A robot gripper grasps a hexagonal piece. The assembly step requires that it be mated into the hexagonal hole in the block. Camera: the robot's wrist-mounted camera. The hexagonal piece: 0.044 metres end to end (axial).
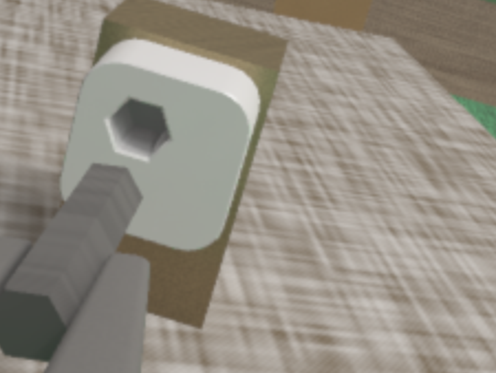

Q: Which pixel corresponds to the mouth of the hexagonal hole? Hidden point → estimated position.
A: (138,129)

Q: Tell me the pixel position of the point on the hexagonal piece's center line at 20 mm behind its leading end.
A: (77,243)

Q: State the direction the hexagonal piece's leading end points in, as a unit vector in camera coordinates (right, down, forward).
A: [0.12, -0.30, 0.95]

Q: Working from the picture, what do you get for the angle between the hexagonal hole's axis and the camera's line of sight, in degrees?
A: 25

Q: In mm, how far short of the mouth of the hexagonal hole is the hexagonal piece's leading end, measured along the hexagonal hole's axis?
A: 35 mm

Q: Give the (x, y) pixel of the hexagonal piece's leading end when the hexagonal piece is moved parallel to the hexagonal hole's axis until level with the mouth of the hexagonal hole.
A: (150,126)

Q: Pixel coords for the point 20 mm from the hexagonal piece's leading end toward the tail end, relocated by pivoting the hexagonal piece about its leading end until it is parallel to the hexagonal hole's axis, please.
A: (77,243)

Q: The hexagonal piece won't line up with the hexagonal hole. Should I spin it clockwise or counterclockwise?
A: Spin it 10° clockwise.

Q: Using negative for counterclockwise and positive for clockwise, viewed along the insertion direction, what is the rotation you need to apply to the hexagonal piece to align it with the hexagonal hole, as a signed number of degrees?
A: +10°

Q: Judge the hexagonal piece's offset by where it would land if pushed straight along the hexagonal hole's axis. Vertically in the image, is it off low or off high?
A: High
